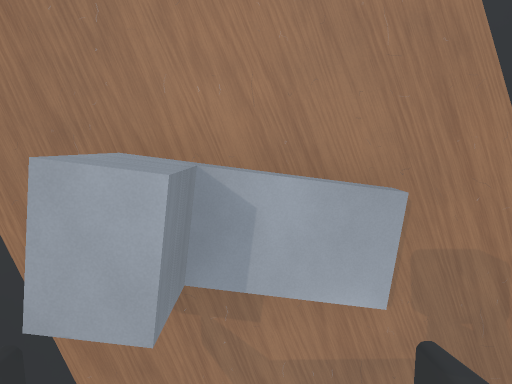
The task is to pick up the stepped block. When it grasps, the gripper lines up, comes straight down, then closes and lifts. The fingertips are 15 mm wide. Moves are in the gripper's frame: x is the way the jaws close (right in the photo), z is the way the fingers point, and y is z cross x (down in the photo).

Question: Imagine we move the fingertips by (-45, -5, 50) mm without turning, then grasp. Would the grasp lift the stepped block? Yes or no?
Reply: Yes

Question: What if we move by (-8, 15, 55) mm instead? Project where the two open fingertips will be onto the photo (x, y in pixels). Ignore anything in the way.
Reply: (94, 320) and (337, 317)

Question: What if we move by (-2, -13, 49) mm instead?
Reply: (96, 262) and (355, 259)
